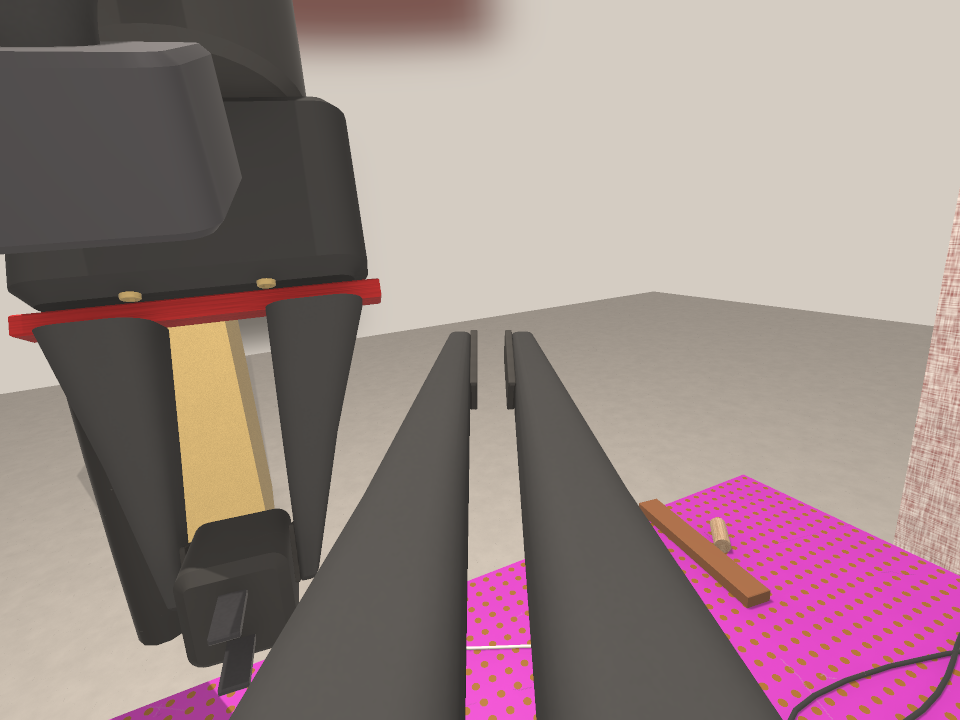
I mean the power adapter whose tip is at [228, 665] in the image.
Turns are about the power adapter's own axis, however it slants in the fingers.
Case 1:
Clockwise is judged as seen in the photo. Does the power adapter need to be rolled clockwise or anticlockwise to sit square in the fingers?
anticlockwise

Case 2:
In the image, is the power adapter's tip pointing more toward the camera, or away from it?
toward
